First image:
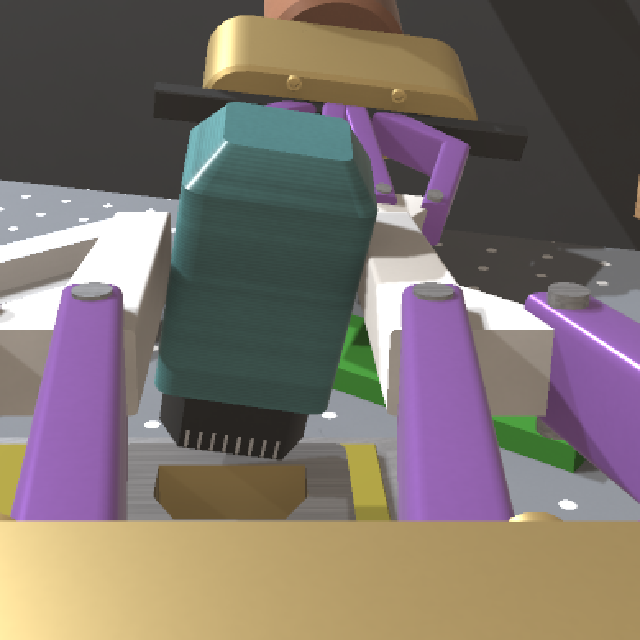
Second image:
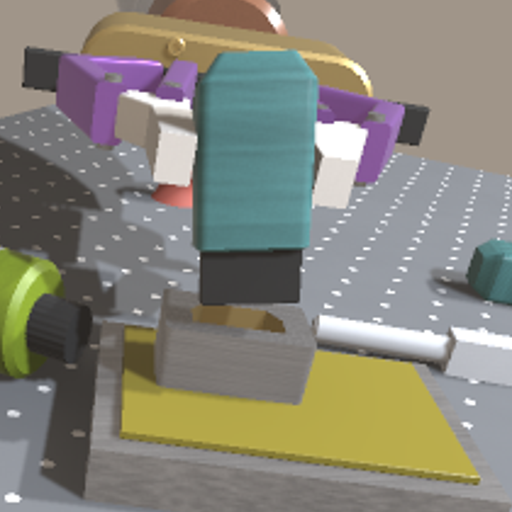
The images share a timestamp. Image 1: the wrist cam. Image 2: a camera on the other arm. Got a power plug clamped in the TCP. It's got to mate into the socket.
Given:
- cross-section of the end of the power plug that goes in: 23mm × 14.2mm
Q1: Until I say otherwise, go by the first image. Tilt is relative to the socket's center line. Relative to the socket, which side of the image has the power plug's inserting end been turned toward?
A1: Left
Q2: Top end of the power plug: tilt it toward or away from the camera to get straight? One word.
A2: away
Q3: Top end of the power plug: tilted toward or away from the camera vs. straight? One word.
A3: toward
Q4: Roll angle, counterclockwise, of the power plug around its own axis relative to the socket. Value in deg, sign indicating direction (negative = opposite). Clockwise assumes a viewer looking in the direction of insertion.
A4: 0
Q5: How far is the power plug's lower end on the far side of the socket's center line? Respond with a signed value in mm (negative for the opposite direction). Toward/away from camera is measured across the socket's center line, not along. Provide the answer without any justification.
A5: 8.3
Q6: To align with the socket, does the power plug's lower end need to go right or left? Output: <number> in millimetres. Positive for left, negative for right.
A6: 0.3
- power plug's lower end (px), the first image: (231, 423)
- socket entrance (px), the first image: (230, 490)
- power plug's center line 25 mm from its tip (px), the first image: (255, 297)
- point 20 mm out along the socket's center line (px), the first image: (229, 373)
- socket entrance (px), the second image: (237, 316)
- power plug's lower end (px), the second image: (246, 301)
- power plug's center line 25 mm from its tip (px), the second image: (250, 190)
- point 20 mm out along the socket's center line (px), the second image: (255, 237)
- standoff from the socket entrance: 7.1 mm
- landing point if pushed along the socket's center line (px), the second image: (240, 328)
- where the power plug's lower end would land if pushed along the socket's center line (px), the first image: (232, 462)
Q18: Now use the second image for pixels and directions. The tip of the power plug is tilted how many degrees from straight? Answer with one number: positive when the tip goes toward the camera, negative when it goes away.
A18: +12°
